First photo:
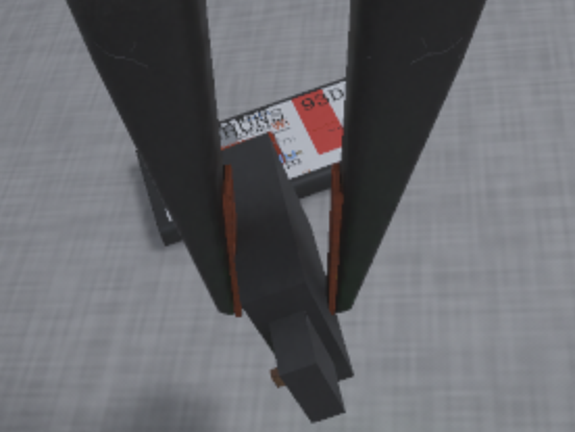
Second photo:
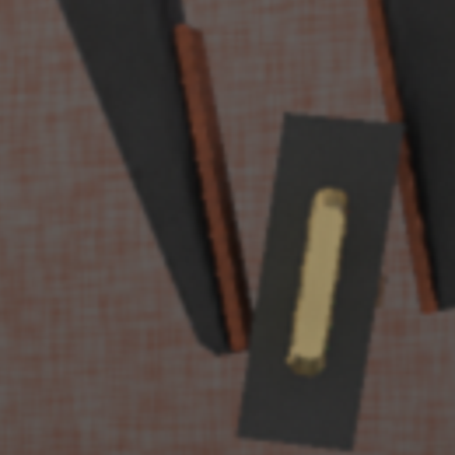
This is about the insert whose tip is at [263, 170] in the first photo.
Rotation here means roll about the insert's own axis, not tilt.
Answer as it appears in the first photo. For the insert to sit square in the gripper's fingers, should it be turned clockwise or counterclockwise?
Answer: clockwise

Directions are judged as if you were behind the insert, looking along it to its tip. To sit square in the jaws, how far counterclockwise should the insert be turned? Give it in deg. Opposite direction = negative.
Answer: -19

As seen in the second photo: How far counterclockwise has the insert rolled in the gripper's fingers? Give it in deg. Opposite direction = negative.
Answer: -19

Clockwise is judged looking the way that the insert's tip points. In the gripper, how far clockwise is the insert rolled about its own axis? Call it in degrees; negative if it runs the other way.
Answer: -19
